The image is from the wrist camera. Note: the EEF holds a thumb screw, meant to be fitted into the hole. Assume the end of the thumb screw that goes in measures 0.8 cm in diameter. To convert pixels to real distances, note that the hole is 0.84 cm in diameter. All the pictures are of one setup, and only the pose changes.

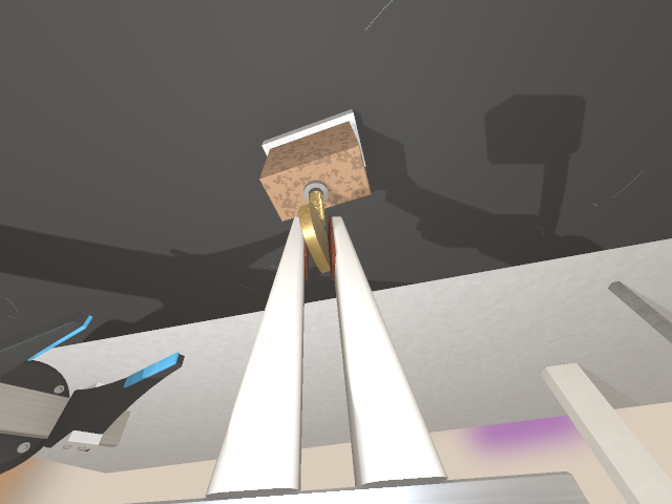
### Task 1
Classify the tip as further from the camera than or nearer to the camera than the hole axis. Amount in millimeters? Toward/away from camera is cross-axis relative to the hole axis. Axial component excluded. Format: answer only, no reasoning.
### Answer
0 mm
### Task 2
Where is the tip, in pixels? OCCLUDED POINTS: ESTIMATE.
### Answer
(316, 196)
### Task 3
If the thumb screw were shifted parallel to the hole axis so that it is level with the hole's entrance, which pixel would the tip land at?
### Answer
(315, 194)

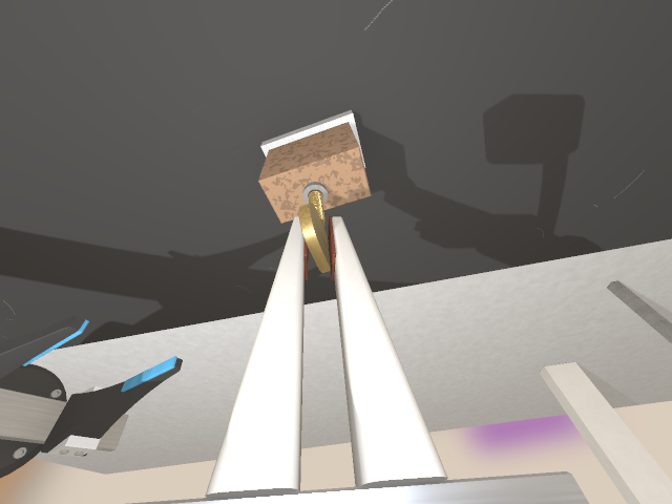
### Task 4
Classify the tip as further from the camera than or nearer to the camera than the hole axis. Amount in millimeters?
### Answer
0 mm
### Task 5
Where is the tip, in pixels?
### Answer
(315, 196)
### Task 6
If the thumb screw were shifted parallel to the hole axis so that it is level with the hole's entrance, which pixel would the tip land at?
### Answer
(315, 196)

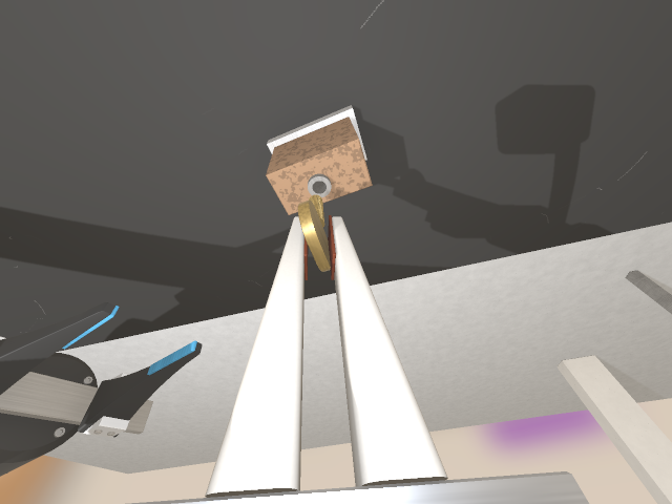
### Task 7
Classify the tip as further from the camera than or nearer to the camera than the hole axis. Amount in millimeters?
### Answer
2 mm further
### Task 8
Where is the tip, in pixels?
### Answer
(315, 201)
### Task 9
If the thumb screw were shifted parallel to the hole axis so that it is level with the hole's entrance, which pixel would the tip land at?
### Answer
(315, 190)

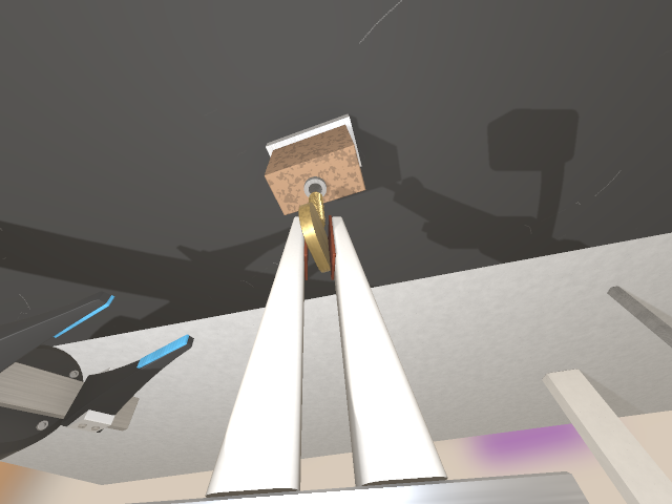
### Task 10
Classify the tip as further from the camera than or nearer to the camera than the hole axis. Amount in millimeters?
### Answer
3 mm nearer
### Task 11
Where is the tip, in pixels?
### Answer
(315, 197)
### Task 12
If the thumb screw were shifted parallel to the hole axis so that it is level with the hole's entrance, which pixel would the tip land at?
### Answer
(315, 184)

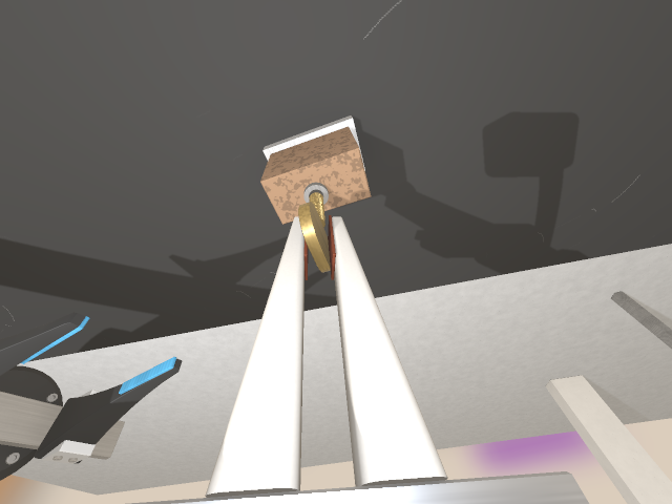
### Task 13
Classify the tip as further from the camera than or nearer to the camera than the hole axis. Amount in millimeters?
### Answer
0 mm
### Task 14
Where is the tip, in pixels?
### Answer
(316, 198)
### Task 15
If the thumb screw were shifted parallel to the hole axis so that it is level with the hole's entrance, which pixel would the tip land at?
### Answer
(316, 196)

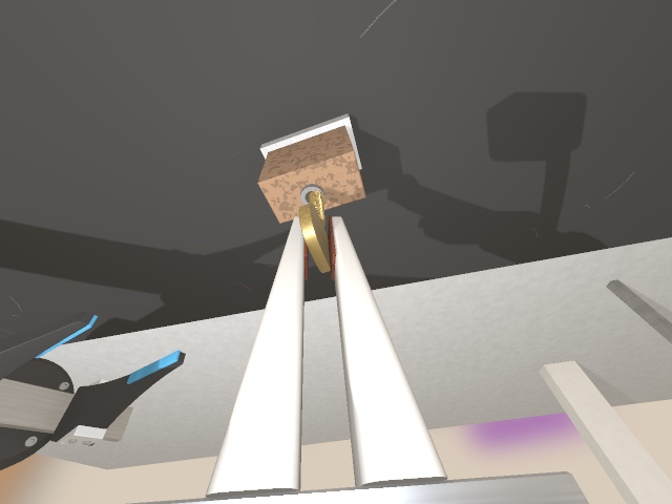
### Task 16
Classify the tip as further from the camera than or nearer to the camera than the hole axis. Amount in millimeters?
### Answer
4 mm nearer
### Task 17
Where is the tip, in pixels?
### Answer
(315, 196)
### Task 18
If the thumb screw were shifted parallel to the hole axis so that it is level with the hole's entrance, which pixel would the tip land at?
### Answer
(315, 191)
